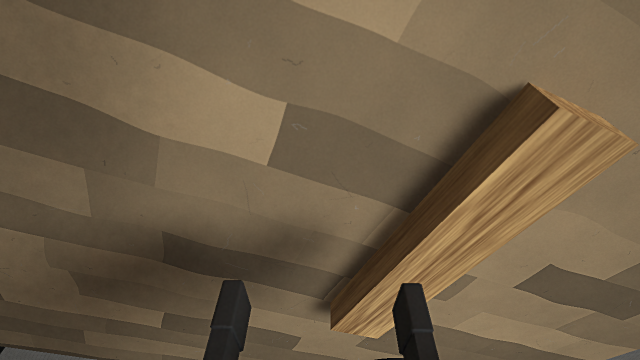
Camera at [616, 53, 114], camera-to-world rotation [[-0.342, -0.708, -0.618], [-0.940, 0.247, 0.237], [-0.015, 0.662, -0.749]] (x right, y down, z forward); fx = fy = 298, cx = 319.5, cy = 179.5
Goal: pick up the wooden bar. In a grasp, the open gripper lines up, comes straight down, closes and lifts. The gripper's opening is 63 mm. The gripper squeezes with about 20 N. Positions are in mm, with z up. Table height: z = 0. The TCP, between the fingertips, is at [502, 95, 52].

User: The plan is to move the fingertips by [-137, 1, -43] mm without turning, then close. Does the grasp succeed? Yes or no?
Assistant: No

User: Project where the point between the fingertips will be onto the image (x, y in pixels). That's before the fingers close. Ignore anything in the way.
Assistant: [377, 323]
